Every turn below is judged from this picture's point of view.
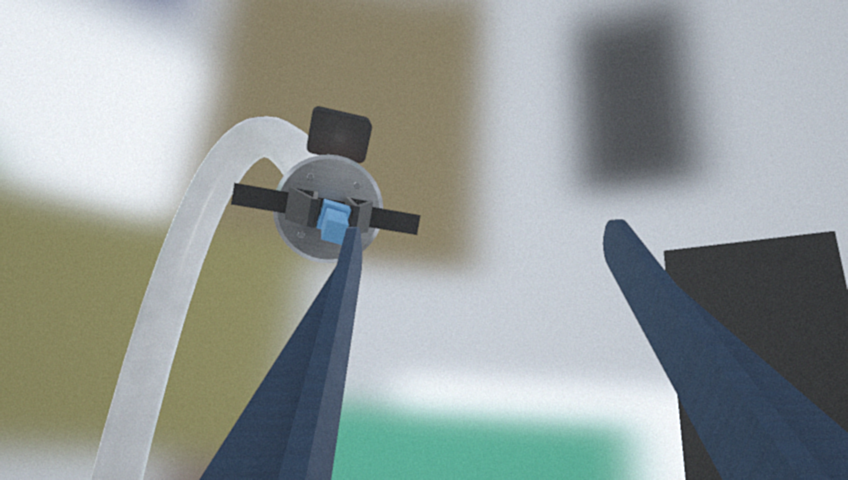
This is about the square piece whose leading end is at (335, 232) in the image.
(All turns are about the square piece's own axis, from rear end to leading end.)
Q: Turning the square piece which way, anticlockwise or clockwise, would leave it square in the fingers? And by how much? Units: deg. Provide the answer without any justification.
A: 7° anticlockwise
